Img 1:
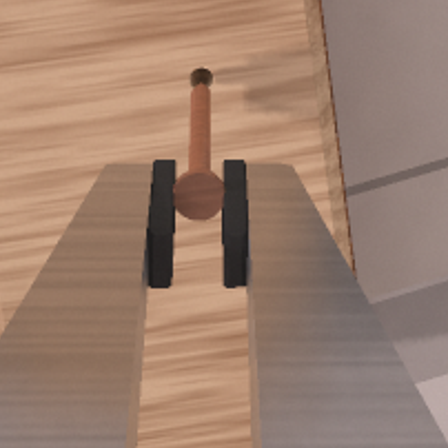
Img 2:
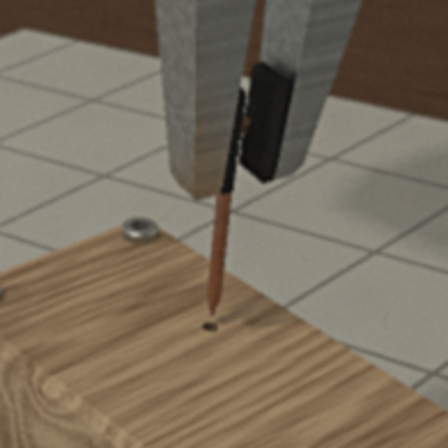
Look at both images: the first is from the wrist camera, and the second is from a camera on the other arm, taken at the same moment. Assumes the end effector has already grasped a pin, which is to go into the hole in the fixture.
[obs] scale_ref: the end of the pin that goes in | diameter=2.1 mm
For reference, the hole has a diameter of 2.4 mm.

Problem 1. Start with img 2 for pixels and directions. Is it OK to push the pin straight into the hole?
Yes. It's lined up and straight, so guide it straight in.
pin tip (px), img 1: (201, 84)
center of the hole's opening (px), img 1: (201, 79)
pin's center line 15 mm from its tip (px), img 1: (200, 137)
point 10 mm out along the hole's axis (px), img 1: (201, 113)
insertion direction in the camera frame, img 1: [-0.08, -0.27, 0.96]
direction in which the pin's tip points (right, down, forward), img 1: [-0.08, -0.27, 0.96]
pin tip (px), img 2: (211, 315)
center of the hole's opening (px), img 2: (211, 326)
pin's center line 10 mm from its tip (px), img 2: (218, 252)
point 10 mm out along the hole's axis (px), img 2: (217, 263)
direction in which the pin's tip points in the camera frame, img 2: [-0.05, 0.73, 0.68]
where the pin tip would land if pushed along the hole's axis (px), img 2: (210, 326)
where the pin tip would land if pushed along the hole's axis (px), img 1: (201, 78)
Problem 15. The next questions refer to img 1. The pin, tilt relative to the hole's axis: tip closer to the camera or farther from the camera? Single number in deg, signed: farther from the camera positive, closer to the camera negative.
0
